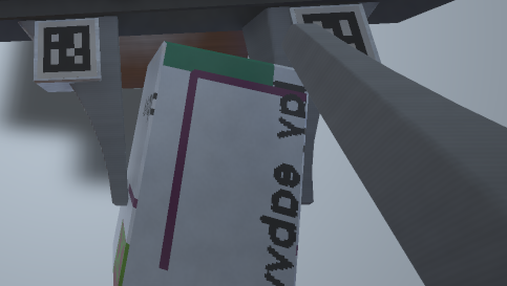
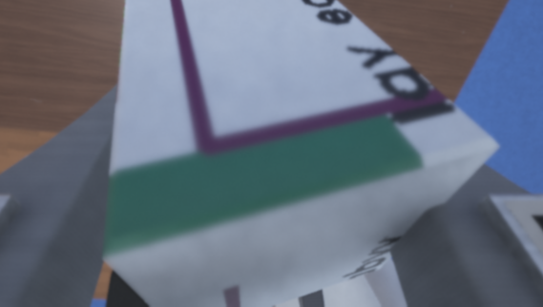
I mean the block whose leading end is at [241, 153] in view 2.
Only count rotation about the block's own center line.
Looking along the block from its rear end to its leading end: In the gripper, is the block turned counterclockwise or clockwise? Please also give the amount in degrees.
counterclockwise, 15°
